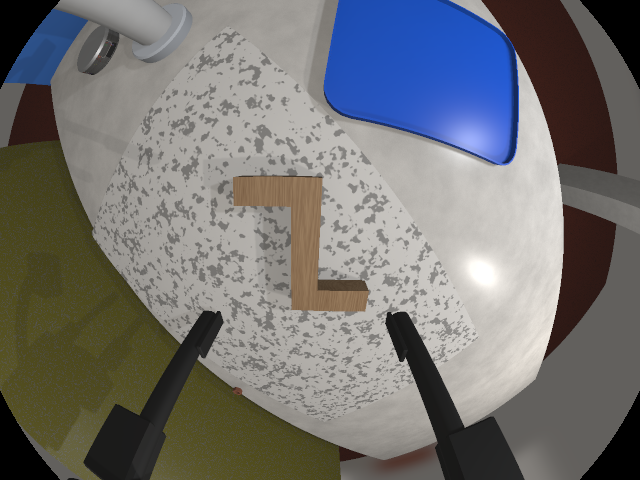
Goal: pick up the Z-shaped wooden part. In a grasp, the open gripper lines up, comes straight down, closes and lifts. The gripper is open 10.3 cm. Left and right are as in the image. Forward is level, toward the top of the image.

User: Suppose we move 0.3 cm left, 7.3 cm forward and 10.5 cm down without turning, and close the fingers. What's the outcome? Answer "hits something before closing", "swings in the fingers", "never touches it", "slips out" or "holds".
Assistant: hits something before closing

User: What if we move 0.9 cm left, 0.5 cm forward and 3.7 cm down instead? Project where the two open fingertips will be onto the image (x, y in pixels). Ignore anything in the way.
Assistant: (228, 281) and (362, 282)

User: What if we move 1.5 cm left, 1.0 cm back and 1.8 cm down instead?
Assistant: (215, 311) and (356, 314)

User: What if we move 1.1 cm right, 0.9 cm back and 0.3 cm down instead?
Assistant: (241, 325) and (398, 323)

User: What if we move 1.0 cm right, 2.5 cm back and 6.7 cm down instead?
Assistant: (262, 294) and (373, 293)
